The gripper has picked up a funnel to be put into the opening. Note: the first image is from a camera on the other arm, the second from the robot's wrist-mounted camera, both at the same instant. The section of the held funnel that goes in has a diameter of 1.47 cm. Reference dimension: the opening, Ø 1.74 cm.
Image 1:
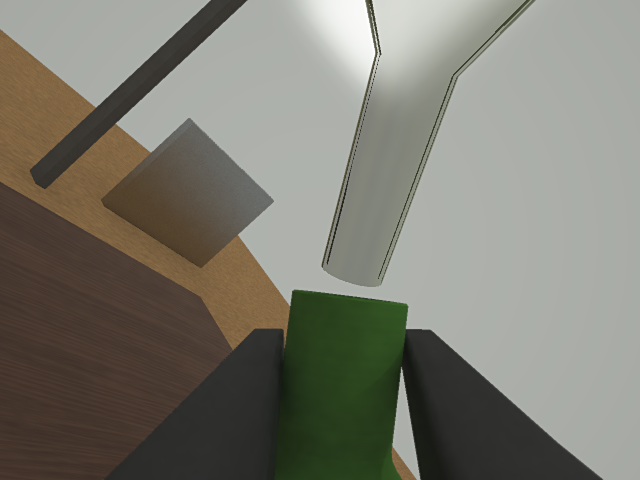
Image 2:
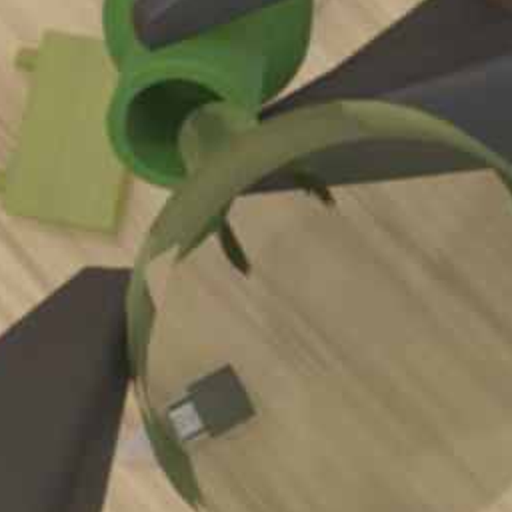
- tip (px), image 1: [351, 273]
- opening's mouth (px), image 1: [350, 296]
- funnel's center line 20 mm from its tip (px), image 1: [383, 170]
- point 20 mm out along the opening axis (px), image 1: [362, 196]
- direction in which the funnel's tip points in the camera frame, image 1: [-0.27, 0.93, 0.25]
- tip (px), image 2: [217, 139]
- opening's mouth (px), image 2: [180, 129]
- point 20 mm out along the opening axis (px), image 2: [162, 197]
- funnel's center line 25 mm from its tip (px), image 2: [254, 190]
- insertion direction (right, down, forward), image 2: [0.03, -0.46, 0.89]
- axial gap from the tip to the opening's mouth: 4.3 mm
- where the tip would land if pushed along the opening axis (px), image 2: [220, 126]
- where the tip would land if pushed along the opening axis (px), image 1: [348, 296]
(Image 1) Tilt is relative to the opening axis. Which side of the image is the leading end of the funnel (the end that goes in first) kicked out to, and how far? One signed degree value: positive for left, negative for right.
10°
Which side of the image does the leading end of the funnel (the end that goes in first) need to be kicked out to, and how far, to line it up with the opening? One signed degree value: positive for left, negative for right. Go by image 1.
-10°
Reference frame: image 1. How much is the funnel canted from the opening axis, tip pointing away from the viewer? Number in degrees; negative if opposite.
18
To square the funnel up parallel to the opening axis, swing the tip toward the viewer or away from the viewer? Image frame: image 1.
toward
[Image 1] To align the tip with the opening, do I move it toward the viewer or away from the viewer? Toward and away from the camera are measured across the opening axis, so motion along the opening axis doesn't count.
away
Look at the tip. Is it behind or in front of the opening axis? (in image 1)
in front
